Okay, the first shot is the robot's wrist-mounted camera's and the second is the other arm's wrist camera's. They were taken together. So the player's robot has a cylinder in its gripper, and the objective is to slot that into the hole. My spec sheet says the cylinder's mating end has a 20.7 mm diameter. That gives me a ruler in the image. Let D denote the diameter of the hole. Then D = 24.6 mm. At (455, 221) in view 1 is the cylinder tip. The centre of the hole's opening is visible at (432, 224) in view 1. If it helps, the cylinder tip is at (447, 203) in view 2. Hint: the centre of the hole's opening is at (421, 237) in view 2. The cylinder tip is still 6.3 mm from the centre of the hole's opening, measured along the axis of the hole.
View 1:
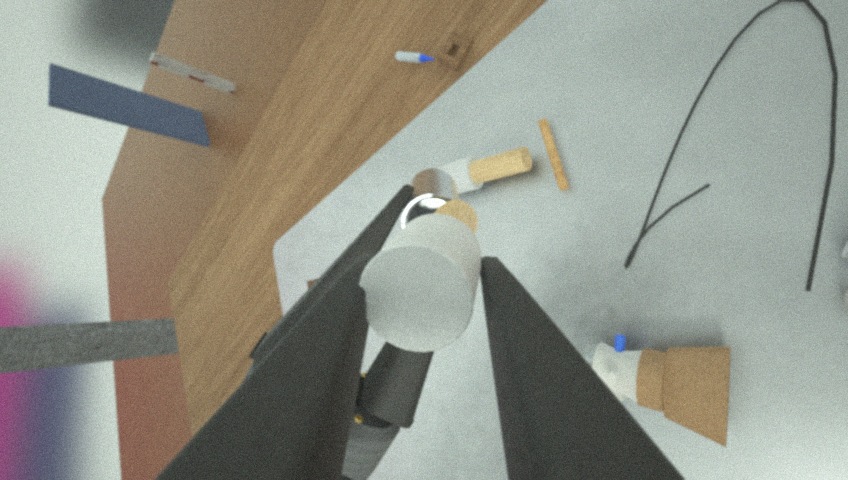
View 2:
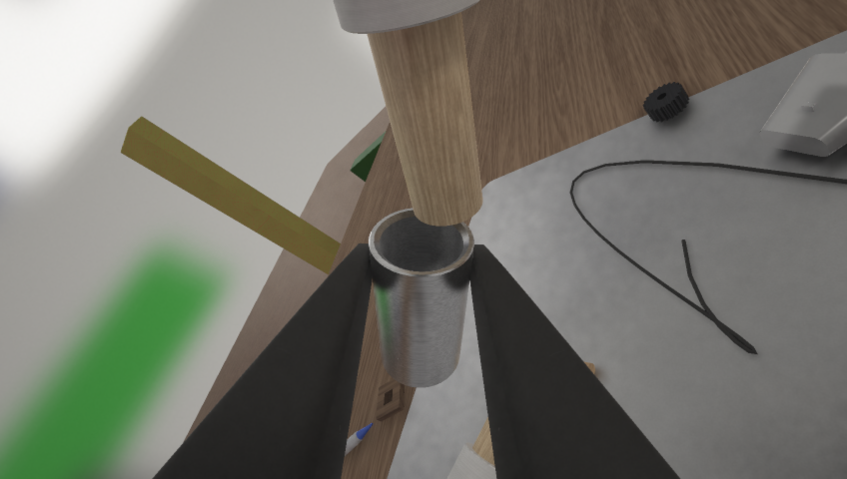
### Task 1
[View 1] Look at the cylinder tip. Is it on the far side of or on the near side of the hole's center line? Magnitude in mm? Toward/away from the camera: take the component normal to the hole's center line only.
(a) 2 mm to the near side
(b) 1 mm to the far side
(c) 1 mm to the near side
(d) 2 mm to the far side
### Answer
a
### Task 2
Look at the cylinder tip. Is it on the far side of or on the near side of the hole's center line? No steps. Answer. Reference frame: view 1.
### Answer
near side
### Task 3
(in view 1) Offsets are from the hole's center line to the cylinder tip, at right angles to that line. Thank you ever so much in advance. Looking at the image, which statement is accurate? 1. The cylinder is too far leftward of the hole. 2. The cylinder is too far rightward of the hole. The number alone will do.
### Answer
2
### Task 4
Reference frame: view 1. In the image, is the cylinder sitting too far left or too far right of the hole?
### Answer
Right
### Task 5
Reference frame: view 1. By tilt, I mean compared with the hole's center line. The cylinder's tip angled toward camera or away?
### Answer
away
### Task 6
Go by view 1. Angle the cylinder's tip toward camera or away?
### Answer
toward
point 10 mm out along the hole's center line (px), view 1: (432, 231)
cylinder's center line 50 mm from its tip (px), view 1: (437, 255)
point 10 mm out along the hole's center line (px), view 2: (421, 209)
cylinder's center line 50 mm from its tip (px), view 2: (412, 15)
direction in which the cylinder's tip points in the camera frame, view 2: [0.19, 0.74, 0.64]
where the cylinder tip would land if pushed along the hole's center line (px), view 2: (446, 220)
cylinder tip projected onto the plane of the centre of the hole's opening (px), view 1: (455, 217)
